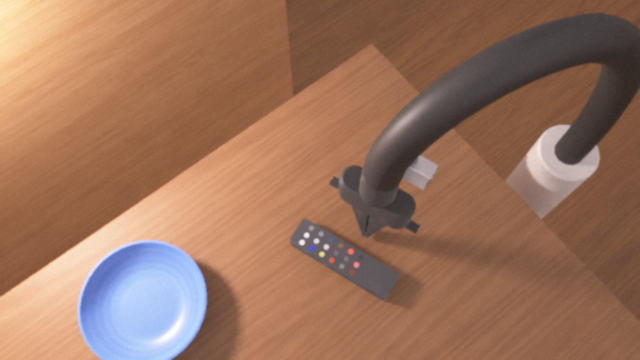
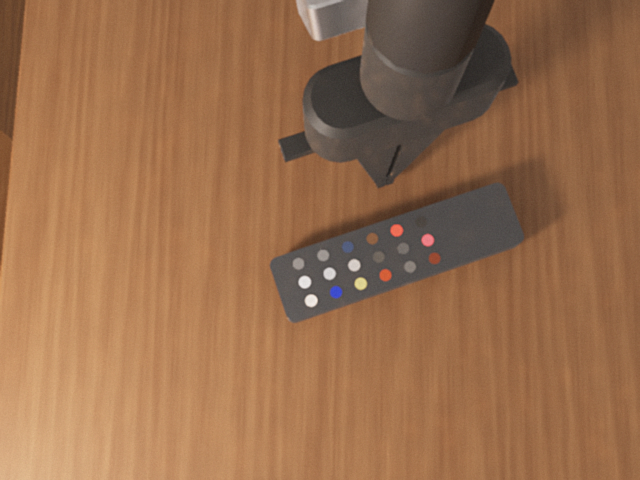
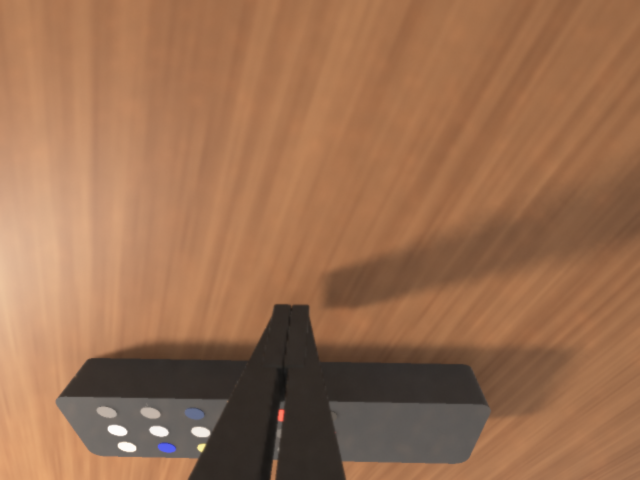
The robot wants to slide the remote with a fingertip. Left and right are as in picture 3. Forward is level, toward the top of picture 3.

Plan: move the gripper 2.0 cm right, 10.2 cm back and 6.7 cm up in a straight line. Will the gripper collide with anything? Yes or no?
No
